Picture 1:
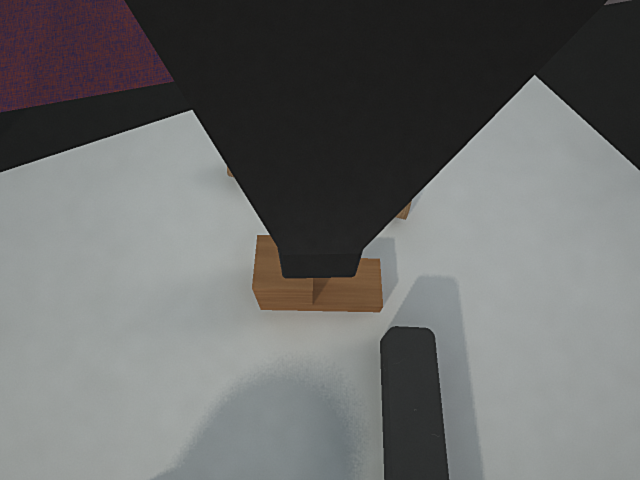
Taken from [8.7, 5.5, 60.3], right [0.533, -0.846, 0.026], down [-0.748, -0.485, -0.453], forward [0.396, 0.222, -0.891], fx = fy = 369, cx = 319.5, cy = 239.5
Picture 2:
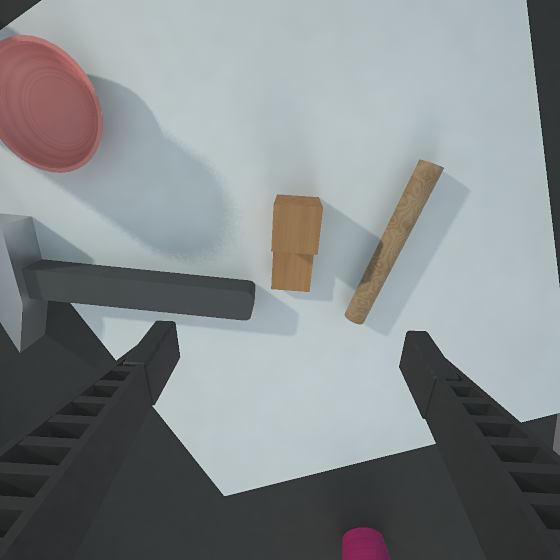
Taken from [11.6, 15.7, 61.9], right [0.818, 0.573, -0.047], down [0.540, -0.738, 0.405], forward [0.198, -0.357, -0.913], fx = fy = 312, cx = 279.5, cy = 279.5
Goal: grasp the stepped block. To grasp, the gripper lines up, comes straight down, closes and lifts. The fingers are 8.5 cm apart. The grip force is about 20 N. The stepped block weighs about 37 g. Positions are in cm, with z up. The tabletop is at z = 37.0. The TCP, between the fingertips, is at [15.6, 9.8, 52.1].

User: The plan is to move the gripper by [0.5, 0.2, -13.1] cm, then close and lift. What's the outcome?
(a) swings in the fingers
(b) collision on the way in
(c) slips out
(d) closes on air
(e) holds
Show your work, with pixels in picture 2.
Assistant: Open fingertips: [244, 242] and [355, 246]
Their height above the table: 2.0 cm
Way in: clear.
The fingers overlap it by 2.2 cm from their tips.
Width at the pads: 3.2 cm
Once gripped, the pads press on it head-on.
Weight: about 37 g
Center of mass: [295, 235], 0.4 cm horizontally from the middle of where it's gripped
The pads can hold that.
Answer: e
